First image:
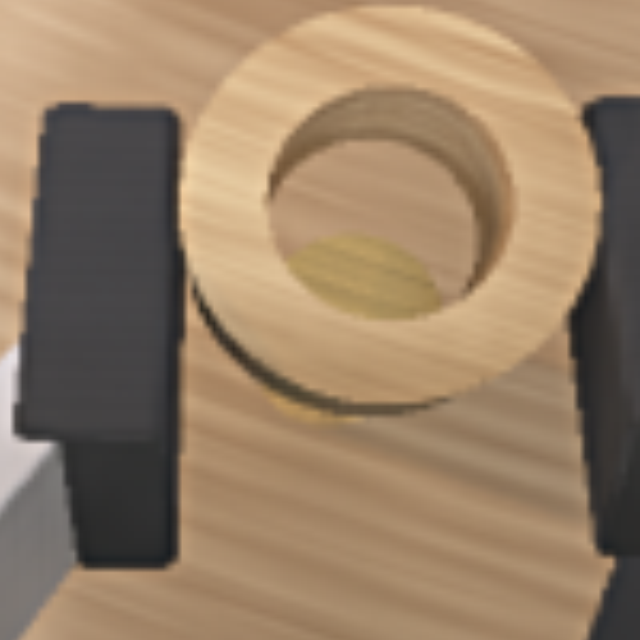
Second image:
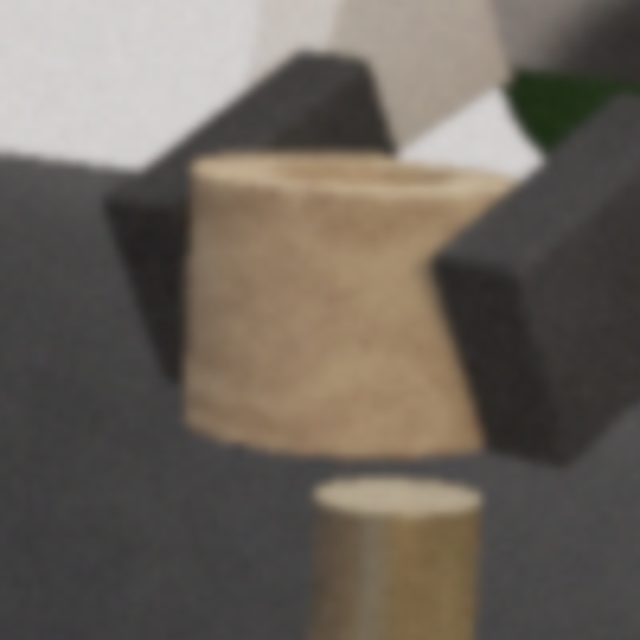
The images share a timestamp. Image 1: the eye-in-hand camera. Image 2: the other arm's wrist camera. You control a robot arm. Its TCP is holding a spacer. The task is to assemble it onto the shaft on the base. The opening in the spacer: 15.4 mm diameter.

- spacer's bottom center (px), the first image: (369, 241)
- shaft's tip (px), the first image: (352, 319)
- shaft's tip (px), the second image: (398, 496)
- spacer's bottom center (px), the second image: (349, 426)
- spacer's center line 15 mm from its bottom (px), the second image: (357, 242)
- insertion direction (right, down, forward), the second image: [-0.06, 0.99, 0.16]
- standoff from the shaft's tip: 6.3 mm
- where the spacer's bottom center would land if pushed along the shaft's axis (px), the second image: (346, 503)
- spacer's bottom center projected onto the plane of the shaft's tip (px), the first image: (363, 252)

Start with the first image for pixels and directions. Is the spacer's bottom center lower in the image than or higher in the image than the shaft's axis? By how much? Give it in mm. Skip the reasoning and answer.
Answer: 5.3 mm higher
